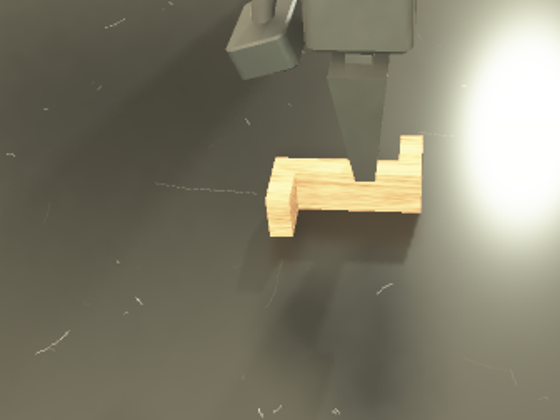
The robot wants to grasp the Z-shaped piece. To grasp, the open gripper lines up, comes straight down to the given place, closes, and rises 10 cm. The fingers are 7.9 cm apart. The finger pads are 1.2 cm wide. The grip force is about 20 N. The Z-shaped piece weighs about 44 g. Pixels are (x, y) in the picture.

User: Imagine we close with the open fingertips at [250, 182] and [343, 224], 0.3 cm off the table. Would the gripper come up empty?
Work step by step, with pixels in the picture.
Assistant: Way in: clear.
The fingers overlap it by 2.9 cm from their tips.
Width at the pads: 3.4 cm
Once gripped, the pads press on it about 20° from head-on.
Weight: about 44 g
Center of mass: [348, 185], 3.8 cm horizontally from the middle of where it's gripped
The pads can hold that.
Answer: No.
